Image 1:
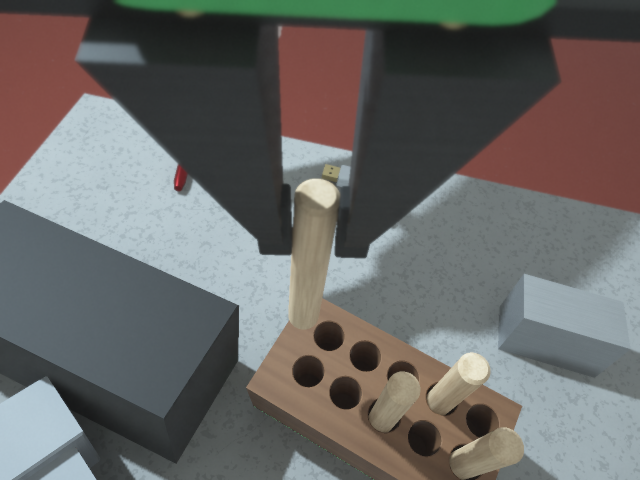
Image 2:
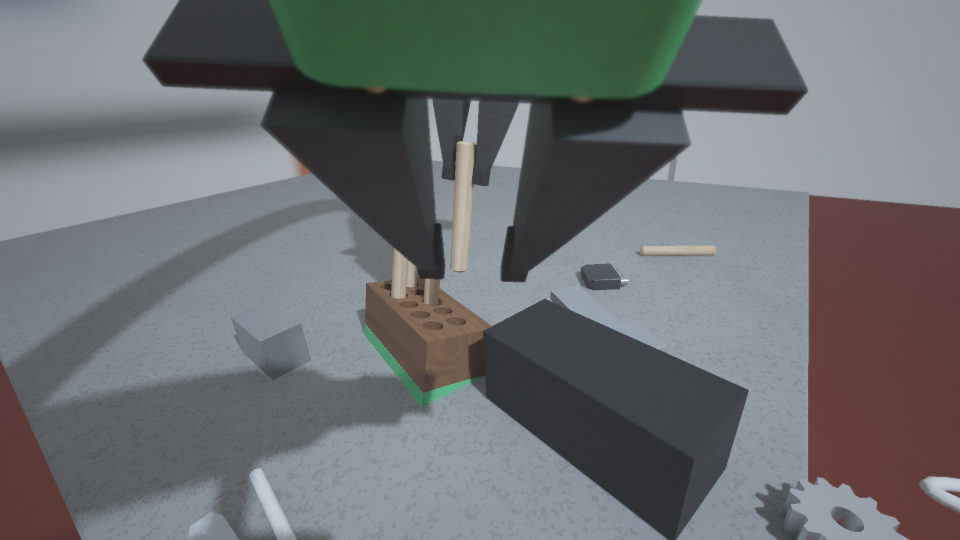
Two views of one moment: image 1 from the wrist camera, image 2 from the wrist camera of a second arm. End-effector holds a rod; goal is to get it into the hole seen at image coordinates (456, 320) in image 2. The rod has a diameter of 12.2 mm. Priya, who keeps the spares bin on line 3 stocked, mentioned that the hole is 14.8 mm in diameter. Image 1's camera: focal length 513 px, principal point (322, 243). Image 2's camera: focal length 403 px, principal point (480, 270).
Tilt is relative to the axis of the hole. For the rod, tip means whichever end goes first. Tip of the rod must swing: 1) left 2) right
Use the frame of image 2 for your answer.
1

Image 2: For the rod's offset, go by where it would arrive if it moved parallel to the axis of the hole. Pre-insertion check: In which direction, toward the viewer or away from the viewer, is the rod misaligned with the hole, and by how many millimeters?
Toward the viewer, 10 mm

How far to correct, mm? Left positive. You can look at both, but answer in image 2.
-2 mm
